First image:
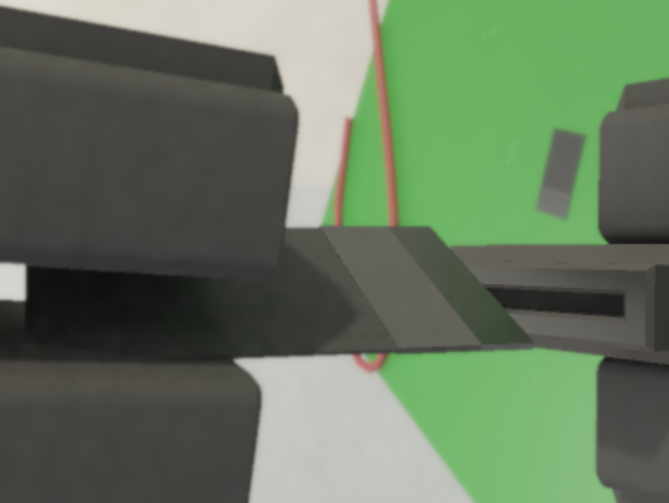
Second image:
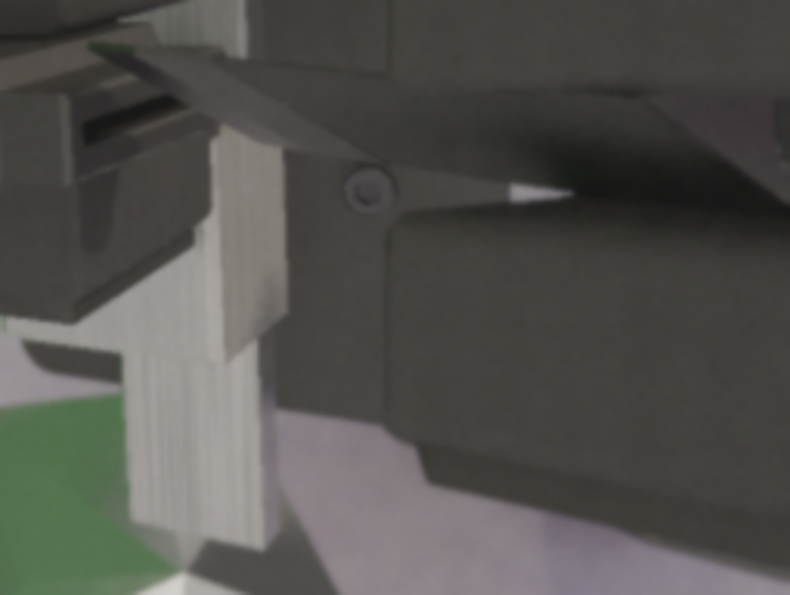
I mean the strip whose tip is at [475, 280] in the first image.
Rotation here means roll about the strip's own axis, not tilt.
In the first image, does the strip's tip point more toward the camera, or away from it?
Away

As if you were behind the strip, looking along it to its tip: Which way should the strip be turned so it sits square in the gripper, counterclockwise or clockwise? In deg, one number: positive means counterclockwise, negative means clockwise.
+21

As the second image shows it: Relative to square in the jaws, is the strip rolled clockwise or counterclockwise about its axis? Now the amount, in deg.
21 degrees clockwise

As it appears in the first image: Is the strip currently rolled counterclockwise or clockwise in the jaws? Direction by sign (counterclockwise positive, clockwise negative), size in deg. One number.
-21

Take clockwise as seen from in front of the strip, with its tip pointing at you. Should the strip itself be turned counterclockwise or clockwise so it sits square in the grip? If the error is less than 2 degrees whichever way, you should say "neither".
Clockwise
